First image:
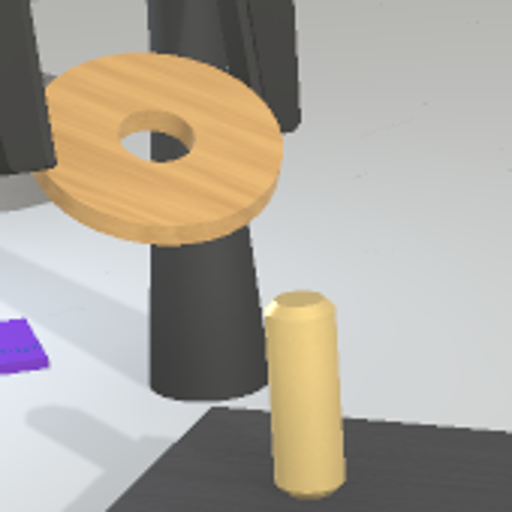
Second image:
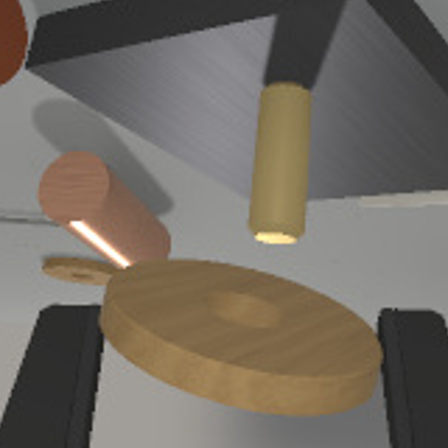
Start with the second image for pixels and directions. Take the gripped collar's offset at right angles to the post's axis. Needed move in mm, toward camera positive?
-28.0 mm
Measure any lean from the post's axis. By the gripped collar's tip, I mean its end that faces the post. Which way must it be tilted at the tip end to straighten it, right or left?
left
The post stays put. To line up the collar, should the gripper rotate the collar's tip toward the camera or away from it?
Rotate the tip 28° away from the camera.
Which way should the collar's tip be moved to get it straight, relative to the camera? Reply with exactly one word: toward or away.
away
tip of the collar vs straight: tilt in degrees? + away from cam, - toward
-28°
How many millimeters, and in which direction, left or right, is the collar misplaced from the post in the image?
3.8 mm, left
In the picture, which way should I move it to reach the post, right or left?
right
